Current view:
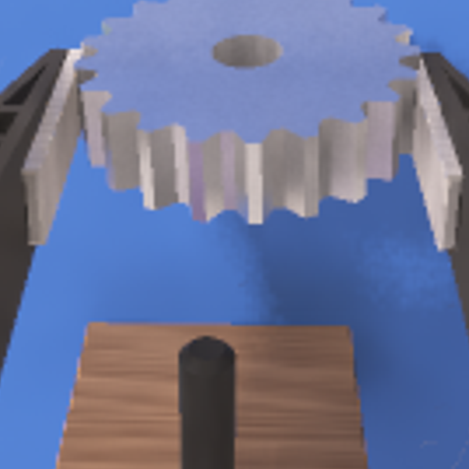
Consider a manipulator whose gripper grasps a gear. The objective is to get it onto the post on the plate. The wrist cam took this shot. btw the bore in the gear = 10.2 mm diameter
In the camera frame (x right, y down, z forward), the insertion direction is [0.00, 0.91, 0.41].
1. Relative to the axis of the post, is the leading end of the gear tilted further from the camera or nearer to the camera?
Further
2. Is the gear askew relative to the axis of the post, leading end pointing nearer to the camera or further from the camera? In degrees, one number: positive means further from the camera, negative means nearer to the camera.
4
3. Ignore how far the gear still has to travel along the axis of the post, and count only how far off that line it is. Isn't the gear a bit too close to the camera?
Yes
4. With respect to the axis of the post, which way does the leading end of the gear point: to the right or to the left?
Right
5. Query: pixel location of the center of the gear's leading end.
[249, 123]
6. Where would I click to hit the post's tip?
[206, 347]
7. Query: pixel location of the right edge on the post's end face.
[225, 347]
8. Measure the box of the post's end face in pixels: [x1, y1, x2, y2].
[188, 336, 225, 359]
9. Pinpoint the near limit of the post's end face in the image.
[206, 359]
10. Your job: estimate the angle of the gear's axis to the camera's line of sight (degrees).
58°
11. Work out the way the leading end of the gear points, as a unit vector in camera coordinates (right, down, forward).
[0.04, 0.88, 0.48]
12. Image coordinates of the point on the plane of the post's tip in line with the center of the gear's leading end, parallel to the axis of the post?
[246, 377]
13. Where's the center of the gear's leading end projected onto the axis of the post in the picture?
[205, 101]
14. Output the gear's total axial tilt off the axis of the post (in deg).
5°
